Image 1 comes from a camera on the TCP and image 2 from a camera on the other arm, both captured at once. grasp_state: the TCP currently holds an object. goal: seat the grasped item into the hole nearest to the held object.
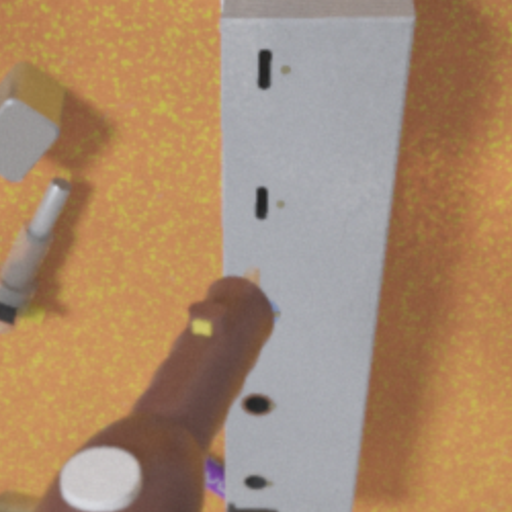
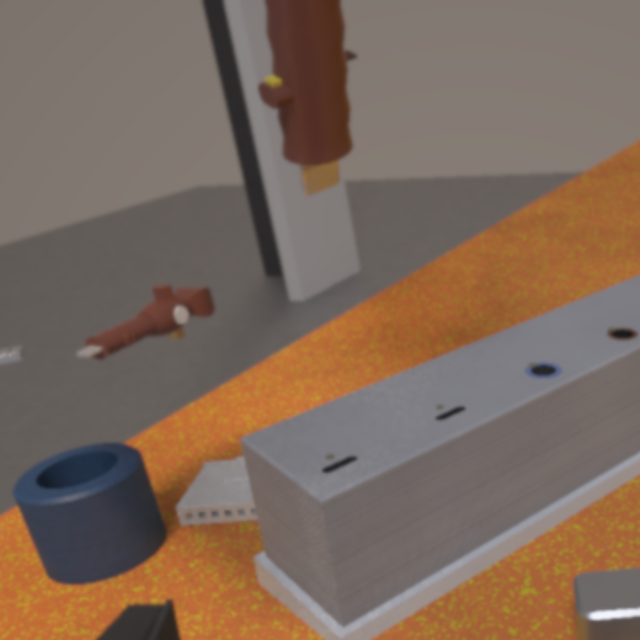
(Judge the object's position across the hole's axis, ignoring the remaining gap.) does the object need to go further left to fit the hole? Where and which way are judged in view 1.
yes

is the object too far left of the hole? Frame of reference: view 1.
no

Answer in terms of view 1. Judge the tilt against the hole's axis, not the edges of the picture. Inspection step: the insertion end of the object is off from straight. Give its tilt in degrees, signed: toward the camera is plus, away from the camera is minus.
-6°

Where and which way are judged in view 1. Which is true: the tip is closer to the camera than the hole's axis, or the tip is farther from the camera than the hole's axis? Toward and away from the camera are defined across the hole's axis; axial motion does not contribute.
Farther

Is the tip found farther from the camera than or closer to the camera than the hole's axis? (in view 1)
Farther

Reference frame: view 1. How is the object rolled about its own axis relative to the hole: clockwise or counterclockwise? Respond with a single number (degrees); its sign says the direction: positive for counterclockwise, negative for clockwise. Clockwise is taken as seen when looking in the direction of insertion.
3

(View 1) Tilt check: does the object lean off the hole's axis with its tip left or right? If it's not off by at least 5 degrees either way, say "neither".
Right

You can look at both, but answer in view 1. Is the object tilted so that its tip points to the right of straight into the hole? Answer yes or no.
yes

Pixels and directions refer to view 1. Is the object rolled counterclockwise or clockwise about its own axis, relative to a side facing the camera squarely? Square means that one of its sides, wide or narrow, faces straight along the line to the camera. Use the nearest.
Counterclockwise
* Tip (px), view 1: [254, 287]
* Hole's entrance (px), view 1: [264, 69]
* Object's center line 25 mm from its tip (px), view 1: [200, 379]
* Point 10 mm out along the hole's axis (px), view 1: [262, 94]
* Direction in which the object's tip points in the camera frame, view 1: [0.40, -0.54, 0.74]
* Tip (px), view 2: [321, 187]
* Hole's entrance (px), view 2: [339, 464]
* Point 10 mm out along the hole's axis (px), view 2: [334, 426]
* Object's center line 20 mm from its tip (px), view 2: [311, 86]
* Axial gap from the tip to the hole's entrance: 61.8 mm
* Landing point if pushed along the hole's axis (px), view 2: [358, 454]
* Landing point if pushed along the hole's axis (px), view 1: [267, 94]
